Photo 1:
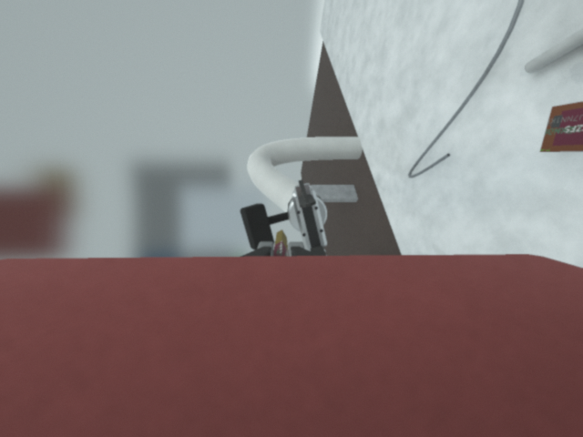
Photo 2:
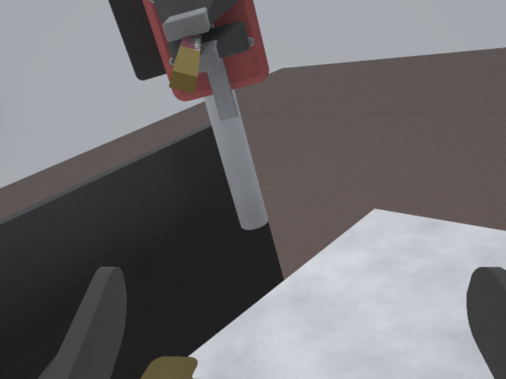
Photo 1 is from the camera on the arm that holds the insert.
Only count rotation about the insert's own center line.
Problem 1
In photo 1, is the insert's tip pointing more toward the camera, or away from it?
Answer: away
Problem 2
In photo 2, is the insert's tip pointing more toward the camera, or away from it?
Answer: toward
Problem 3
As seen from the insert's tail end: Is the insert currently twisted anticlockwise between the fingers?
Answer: yes
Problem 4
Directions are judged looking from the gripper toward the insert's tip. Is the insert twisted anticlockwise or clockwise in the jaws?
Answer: anticlockwise
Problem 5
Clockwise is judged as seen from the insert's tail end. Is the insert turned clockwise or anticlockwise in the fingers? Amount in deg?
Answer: anticlockwise, 29 degrees
